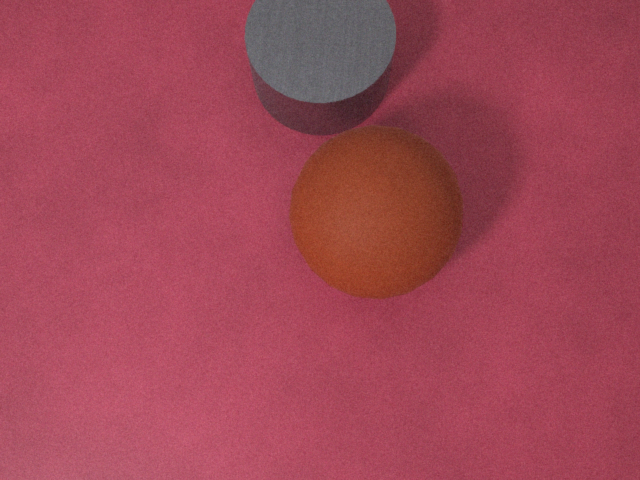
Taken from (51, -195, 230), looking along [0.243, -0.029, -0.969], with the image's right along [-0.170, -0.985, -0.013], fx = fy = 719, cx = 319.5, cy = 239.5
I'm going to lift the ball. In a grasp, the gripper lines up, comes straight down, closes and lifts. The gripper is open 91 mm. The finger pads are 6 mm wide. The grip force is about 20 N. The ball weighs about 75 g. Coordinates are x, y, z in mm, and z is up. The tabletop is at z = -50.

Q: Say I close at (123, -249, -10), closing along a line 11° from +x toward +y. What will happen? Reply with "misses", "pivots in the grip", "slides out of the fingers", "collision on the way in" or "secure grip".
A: slides out of the fingers
